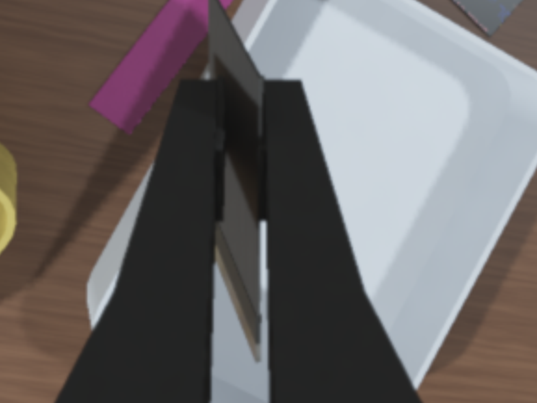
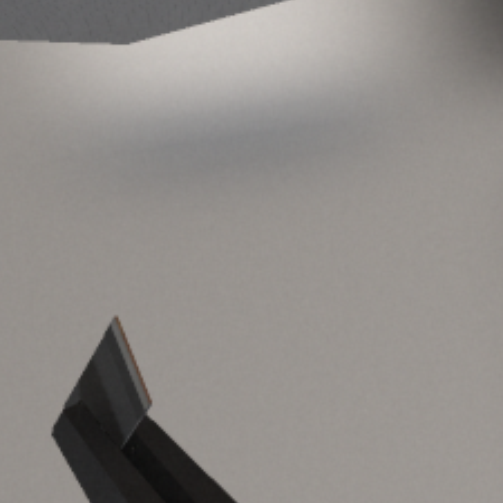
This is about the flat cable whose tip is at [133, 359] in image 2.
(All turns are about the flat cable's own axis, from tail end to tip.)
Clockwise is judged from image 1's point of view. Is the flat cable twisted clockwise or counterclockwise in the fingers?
Counterclockwise
